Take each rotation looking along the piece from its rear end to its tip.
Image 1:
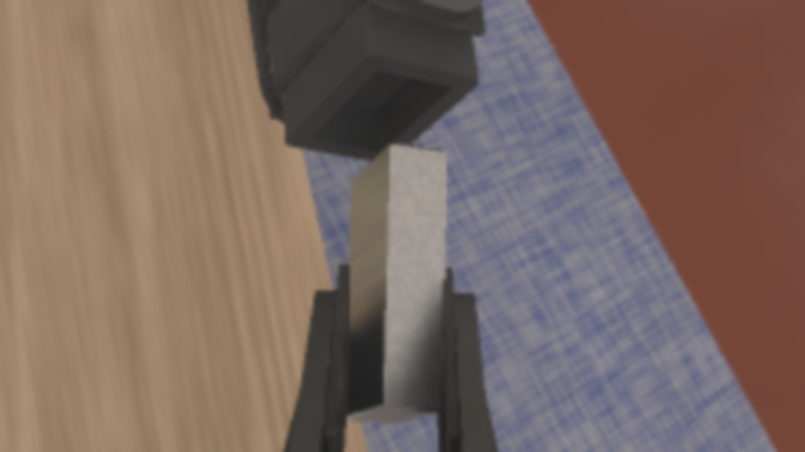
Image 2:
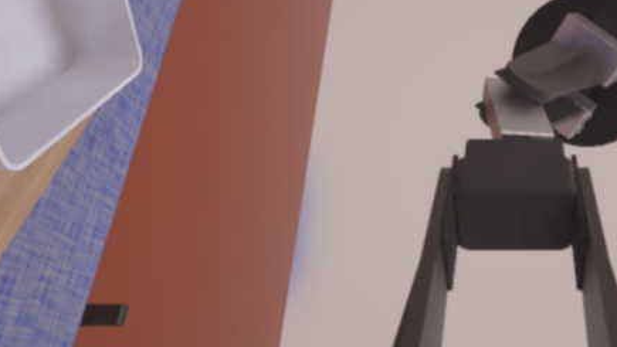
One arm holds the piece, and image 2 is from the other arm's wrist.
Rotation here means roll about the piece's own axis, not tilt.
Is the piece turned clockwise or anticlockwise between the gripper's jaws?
clockwise

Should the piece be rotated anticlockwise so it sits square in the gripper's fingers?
yes
